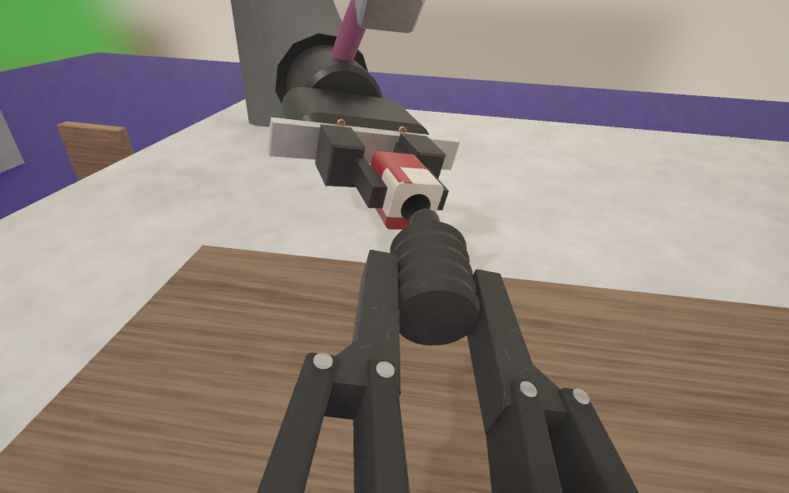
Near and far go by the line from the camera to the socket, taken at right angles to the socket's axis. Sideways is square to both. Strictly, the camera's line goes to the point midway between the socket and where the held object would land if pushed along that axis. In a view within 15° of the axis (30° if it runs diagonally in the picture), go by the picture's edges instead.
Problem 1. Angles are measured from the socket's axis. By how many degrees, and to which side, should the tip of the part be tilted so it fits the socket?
17° to the left
